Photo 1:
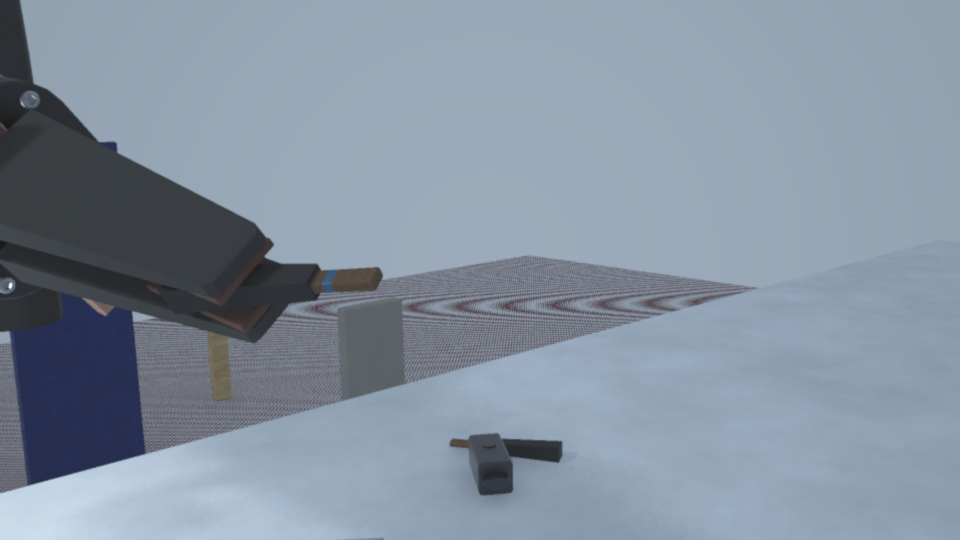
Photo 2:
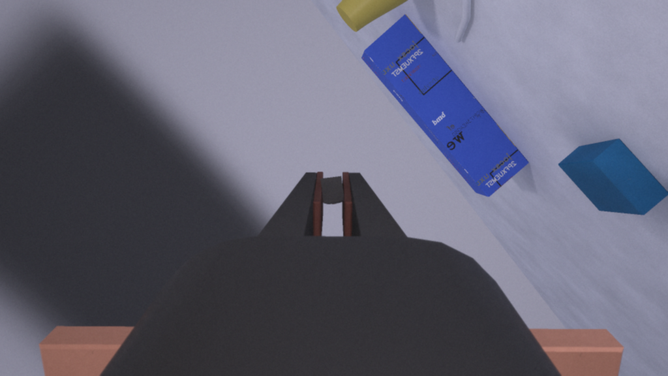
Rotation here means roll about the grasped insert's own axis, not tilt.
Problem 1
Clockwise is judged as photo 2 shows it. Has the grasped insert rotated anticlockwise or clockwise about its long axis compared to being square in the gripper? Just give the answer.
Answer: anticlockwise
